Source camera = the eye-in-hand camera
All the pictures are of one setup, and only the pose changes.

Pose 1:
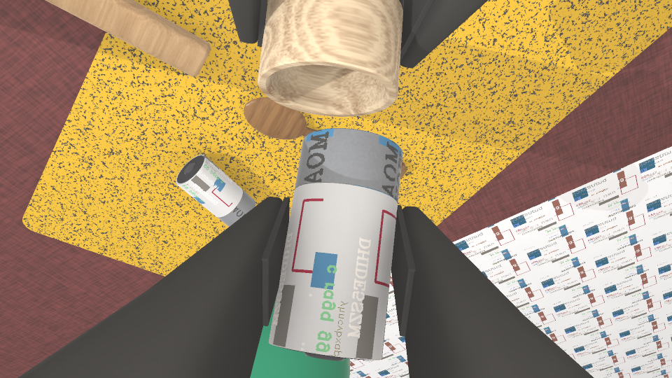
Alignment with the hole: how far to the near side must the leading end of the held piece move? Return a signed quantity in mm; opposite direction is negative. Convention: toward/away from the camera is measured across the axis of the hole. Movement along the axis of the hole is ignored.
8.3
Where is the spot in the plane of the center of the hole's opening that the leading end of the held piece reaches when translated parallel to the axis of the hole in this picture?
[356, 107]

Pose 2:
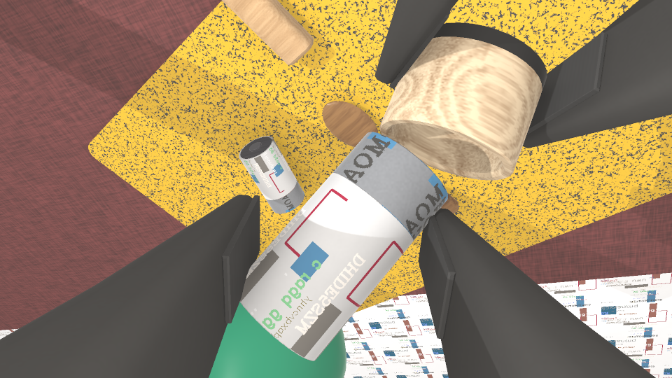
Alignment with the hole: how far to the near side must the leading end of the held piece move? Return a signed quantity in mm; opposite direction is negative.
0.8
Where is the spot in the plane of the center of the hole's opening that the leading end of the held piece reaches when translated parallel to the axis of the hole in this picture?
[415, 143]

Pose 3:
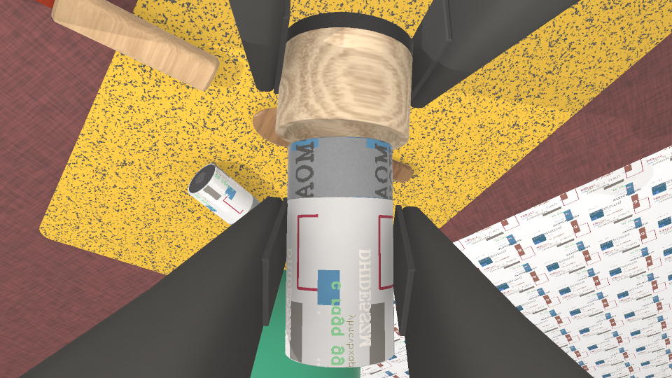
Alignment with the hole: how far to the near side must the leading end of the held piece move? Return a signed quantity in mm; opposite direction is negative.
-3.0
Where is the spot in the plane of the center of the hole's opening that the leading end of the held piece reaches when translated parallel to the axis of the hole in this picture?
[341, 135]

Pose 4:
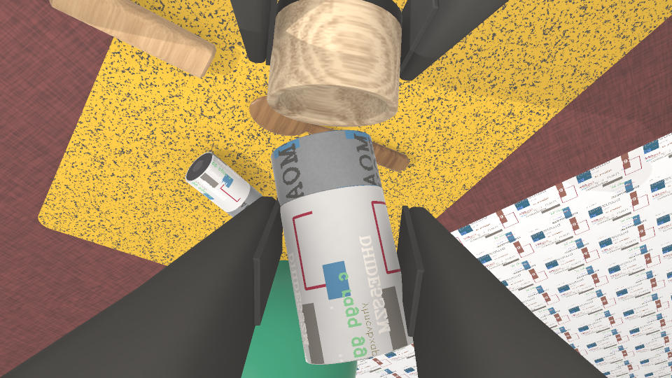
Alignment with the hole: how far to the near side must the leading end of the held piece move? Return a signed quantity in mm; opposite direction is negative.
-1.7
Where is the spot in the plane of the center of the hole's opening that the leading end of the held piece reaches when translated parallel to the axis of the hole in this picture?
[324, 105]

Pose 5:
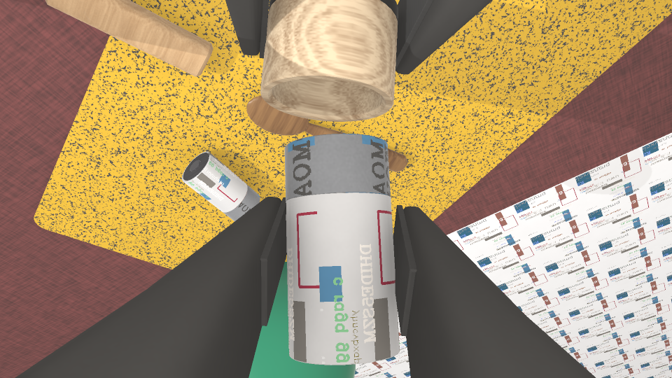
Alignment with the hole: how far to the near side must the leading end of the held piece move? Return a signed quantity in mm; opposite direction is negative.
-0.6
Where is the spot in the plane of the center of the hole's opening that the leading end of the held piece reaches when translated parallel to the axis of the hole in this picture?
[339, 101]

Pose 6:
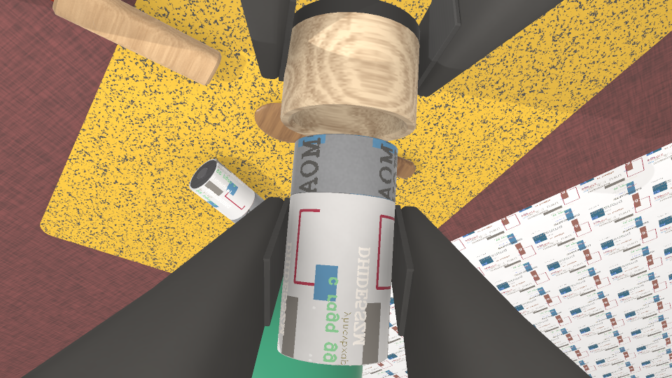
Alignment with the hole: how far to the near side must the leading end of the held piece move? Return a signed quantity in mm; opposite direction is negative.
0.0
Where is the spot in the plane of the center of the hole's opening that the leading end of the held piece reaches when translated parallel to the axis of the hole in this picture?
[347, 126]

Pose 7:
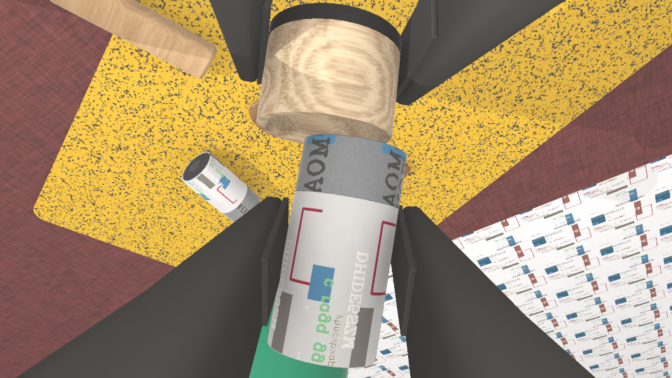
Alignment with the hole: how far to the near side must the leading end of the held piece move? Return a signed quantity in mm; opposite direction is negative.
-0.3
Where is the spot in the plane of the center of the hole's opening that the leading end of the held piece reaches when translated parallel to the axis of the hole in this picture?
[356, 136]
